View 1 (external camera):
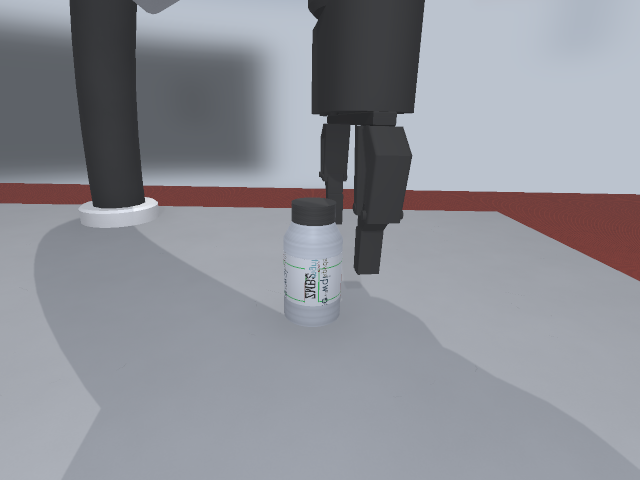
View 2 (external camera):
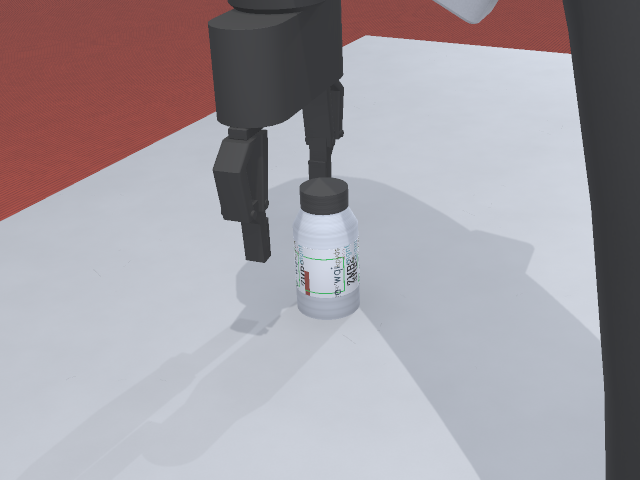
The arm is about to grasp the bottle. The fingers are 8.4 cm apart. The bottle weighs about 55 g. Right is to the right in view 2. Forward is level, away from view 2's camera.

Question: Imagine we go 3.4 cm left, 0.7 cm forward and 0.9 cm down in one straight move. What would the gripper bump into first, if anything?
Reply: Nothing
